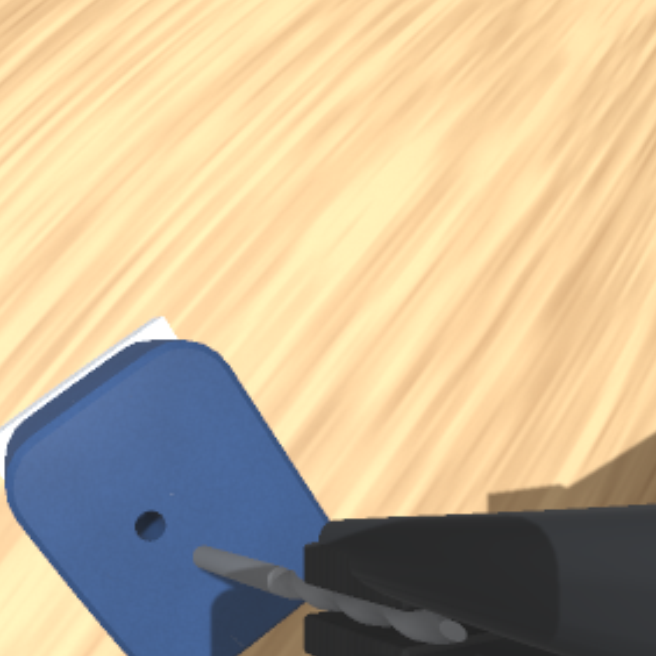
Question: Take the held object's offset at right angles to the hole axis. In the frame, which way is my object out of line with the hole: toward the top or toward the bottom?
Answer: bottom
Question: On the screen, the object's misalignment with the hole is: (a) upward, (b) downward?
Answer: (b) downward
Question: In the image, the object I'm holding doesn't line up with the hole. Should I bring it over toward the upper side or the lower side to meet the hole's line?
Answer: upper
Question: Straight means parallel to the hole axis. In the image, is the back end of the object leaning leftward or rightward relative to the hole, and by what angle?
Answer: Rightward, 6.6°
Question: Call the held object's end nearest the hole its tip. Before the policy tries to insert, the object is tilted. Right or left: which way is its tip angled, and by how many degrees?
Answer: Left, 6.6 degrees
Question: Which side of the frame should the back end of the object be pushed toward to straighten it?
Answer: Left
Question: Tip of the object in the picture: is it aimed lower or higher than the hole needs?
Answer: lower
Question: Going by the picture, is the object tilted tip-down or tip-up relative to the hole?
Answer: tip-down
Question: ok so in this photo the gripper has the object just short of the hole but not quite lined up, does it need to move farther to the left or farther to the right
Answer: farther to the left
